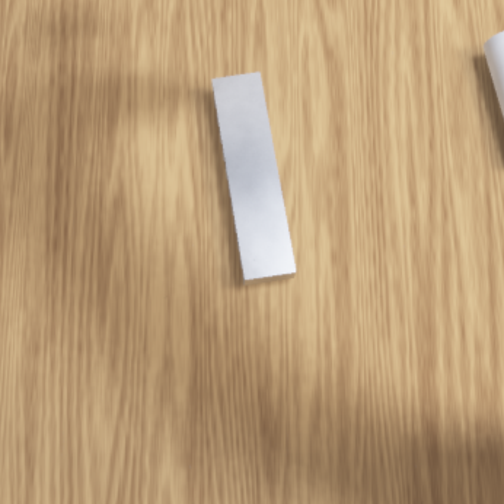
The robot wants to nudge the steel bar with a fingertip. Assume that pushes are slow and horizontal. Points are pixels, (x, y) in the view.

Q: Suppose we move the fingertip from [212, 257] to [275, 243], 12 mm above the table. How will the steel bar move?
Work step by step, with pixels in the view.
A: In the view, it goes mostly right.
The center of mass is at [252, 177].
The push's line passes below the center of mass.
Pushing right, below the center of mass, turns it counterclockwise.
Answer: It slides, and turns counterclockwise by about 20° (seen from above).
